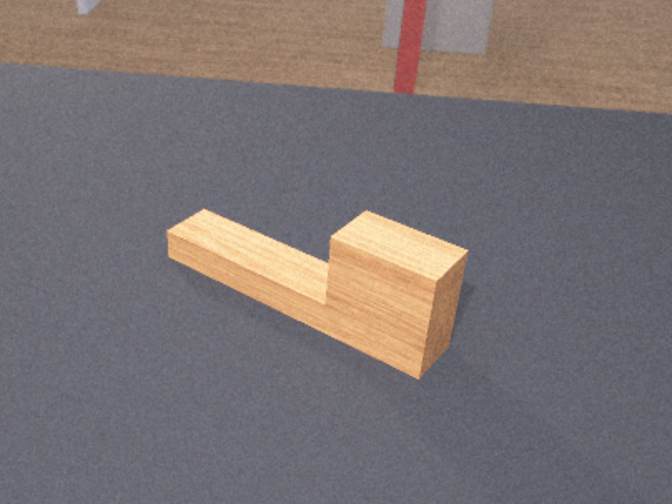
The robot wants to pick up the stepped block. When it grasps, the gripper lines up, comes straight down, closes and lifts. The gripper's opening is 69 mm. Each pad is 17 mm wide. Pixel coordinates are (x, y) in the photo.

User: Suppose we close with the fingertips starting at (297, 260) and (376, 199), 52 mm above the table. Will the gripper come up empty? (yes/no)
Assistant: no
